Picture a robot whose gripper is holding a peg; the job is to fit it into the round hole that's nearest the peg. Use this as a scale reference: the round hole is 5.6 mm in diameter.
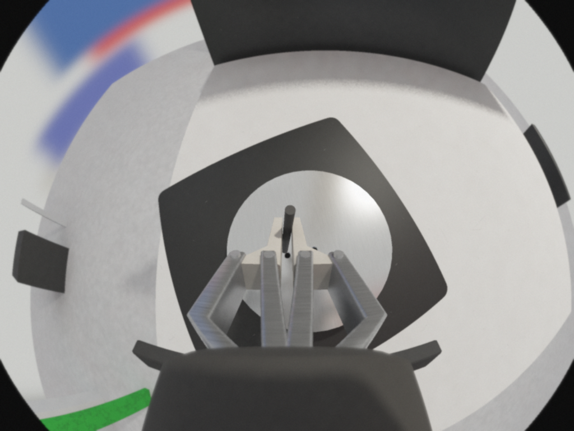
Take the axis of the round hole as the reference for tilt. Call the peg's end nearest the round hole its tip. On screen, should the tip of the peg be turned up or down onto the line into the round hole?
up

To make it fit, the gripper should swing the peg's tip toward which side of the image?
Right

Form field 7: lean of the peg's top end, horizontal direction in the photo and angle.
Right, 8°

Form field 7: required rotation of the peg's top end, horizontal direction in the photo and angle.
Left, 8°
